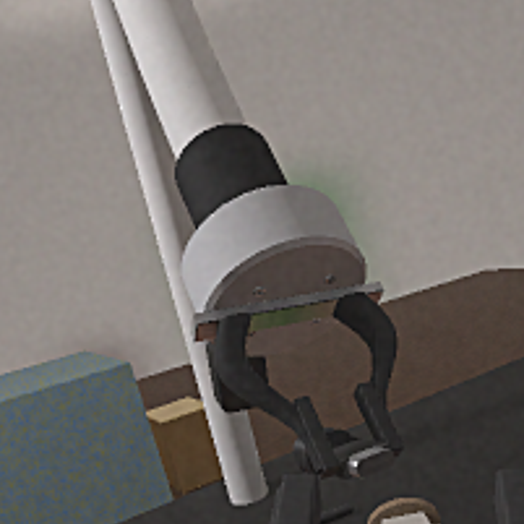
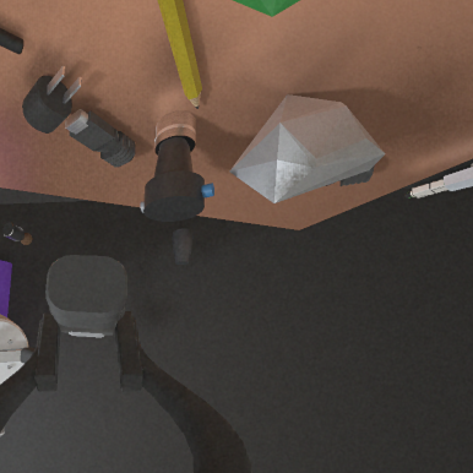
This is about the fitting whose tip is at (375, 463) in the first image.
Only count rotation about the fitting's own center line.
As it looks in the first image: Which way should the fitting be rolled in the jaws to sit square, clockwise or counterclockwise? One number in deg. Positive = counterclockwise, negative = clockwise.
-5
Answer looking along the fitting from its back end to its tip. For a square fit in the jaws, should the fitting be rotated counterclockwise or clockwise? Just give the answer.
counterclockwise
